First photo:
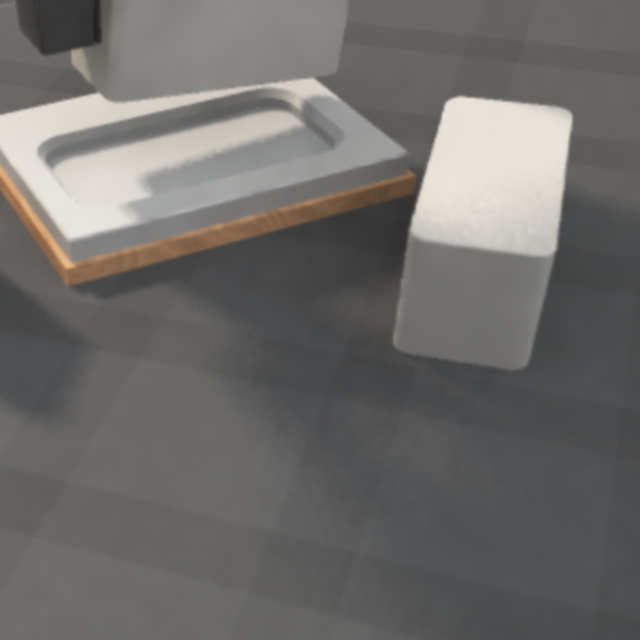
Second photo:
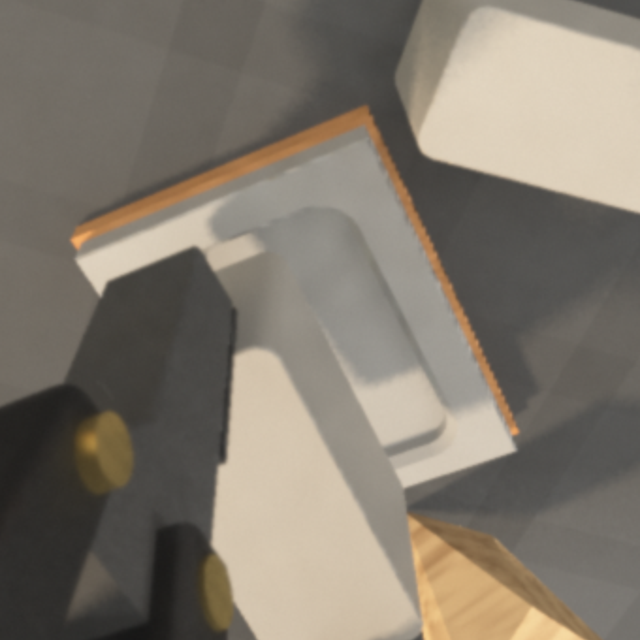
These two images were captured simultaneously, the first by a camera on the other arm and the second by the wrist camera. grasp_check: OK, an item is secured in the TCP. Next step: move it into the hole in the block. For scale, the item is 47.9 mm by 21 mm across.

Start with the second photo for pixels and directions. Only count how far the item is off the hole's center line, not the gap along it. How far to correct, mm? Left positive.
-7.4 mm

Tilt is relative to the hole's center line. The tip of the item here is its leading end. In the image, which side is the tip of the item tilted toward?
Right

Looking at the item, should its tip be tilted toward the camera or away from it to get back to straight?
toward

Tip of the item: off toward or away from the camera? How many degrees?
Away, 5°

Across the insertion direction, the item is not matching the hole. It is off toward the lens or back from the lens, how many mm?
Toward the lens, 3.1 mm.

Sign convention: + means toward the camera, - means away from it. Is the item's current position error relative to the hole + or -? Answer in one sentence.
The error is +.

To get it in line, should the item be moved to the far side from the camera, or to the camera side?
To the far side from the camera, 3.1 mm.
